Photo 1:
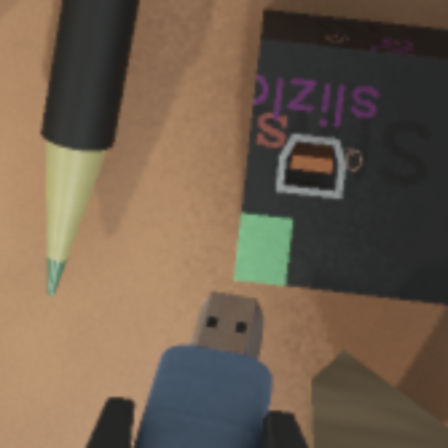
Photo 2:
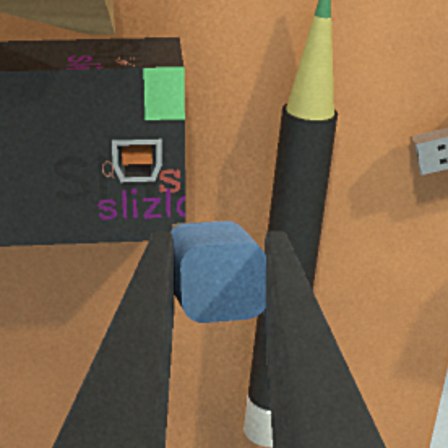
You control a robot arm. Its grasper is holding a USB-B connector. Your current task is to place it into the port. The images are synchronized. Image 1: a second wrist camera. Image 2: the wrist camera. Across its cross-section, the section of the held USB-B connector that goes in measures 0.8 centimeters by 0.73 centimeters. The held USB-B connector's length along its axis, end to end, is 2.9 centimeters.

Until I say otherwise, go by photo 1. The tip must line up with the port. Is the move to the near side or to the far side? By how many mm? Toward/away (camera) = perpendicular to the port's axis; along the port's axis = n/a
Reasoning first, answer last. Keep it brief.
Photo 1: tip at (232, 315), port at (312, 165)
Photo 2: tip at (195, 242), port at (137, 160)
Let g be the gap along the axis, d the offset away from photo 1's camera, and s the offset to the right in photo 1
s ≈ -10.2 mm
In photo 1 it looks 18.3 mm out along the axis: 0.34 g + 0.94 d + 0.07 s = 18.3
In photo 2 it looks 14.5 mm out along the axis: 0.41 g - 0.91 d + 0.07 s = 14.5
Solving: g = 45.5 mm, d = 3.8 mm
Final answer: near side, 3.8 mm

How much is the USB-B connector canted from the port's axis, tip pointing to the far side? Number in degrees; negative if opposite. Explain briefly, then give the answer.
Tip at (232, 315)
20 mm back along its center line: (202, 437)
If it were straight, that would be at (223, 398)
The difference has a component of 43.7 px to the far side
At about 8.15 px/mm, that's 43.7 / 8.15 = 5.4 mm
Its tail end leans asin(5.4 / 20) = 16° that way, so its tip points to the near side
Final answer: -16

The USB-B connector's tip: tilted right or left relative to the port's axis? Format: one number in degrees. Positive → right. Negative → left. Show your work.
Tip at (232, 315)
20 mm back along its center line: (202, 437)
If it were straight, that would be at (223, 398)
The difference has a component of 21.2 px left
At about 9.08 px/mm, that's 21.2 / 9.08 = 2.3 mm
Its tail end leans asin(2.3 / 20) = 7° that way, so its tip points right
Final answer: 7

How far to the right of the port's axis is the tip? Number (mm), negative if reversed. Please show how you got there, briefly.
Tip at (232, 315), port at (312, 165)
Gap along the axis ≈ 45.7 mm
Pushed straight in, it lands at (246, 184)
Its miss has a component of 64.5 px left
Scale that way ≈ 6.35 px/mm
Offset = 64.5 / 6.35 = 10.2 mm
Final answer: -10.2
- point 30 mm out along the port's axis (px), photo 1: (314, 241)
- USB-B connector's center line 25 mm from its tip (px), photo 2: (220, 276)
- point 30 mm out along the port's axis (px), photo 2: (138, 225)
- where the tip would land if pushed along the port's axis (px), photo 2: (183, 140)

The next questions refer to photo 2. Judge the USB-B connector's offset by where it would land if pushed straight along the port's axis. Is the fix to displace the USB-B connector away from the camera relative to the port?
Yes

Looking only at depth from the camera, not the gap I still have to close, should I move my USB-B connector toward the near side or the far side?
Toward the far side.

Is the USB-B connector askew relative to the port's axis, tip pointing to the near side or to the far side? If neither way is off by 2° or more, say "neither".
far side

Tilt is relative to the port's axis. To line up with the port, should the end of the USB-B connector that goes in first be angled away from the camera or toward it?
toward
